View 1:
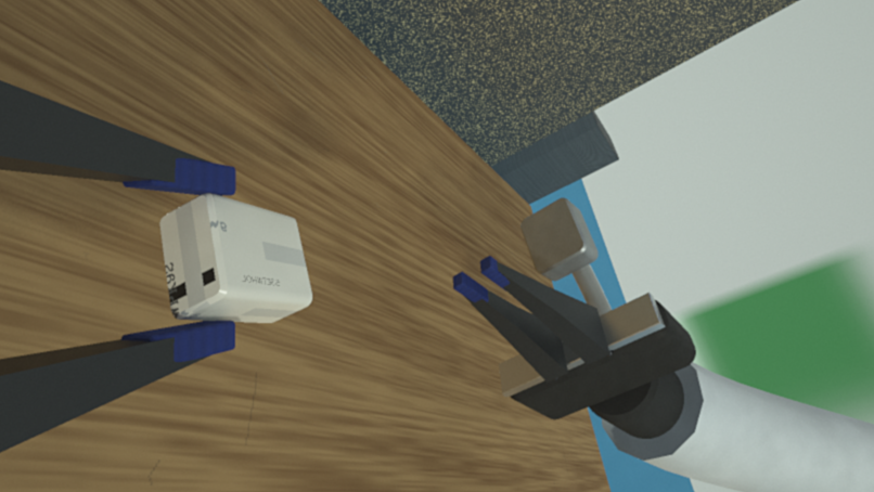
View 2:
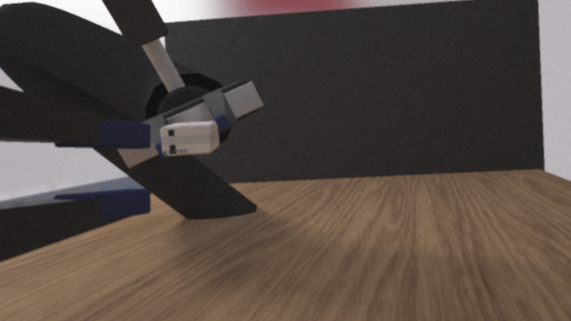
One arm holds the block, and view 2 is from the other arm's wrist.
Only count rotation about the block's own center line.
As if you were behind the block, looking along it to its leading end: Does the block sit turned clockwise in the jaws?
no

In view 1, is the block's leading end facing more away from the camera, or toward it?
away

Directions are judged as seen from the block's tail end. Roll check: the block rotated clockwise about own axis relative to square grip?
no
